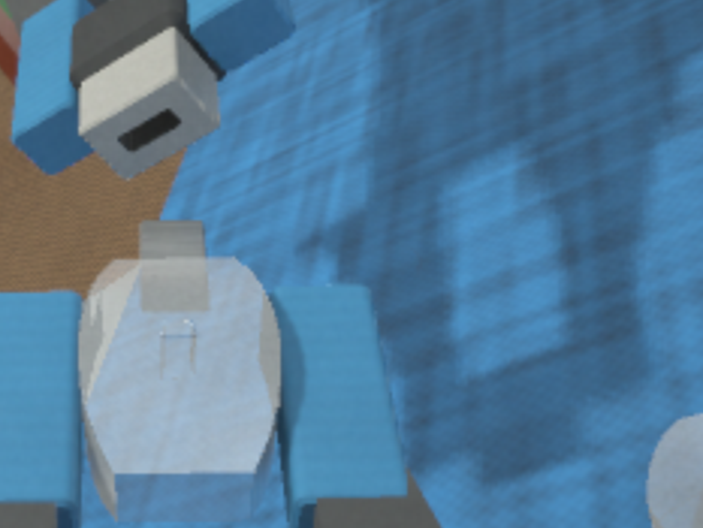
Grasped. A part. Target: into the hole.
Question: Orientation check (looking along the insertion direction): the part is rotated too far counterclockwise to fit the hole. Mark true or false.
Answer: False

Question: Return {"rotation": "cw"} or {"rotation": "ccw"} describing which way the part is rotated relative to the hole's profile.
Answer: {"rotation": "cw"}

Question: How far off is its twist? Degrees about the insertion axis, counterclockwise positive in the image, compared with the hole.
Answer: -35

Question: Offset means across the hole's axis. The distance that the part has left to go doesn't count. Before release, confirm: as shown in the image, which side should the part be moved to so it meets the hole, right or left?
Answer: Left

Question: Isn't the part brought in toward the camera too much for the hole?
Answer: No

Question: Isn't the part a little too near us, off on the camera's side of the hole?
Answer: No
